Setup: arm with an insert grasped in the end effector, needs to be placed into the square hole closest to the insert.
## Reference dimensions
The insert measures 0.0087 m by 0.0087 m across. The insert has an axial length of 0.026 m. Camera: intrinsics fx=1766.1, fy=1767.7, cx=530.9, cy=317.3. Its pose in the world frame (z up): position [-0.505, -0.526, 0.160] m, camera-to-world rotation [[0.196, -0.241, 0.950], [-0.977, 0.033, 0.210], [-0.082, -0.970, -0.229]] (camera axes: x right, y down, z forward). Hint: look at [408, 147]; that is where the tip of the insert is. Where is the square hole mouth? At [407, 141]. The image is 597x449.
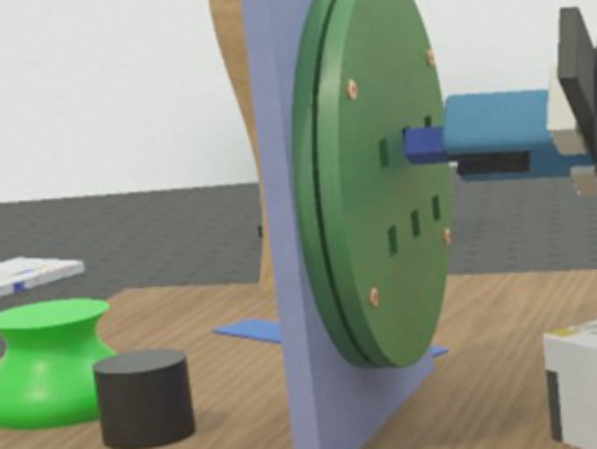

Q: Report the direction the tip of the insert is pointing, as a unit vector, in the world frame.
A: [0.04, 1.00, -0.02]
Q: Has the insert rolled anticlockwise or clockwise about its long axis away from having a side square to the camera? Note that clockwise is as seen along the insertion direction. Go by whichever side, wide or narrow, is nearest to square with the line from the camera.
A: Clockwise
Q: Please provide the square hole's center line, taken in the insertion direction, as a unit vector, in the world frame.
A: [0.00, 1.00, 0.00]
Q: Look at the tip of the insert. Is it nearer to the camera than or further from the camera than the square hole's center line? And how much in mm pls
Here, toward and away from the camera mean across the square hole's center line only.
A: 0 mm
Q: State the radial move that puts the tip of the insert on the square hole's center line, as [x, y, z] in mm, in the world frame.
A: [0.0, 0.0, 2.0]
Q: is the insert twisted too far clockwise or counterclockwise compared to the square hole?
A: clockwise
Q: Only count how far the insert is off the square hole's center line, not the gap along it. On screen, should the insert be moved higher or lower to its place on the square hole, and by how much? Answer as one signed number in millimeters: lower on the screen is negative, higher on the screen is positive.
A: +2 mm
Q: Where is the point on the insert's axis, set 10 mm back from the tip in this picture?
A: [438, 145]
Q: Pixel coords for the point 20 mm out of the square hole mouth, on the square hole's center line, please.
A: [468, 137]
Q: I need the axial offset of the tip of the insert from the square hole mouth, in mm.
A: 0 mm
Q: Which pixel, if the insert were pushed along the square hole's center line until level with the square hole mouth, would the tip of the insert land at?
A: [407, 147]
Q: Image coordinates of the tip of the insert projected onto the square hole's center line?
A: [408, 141]
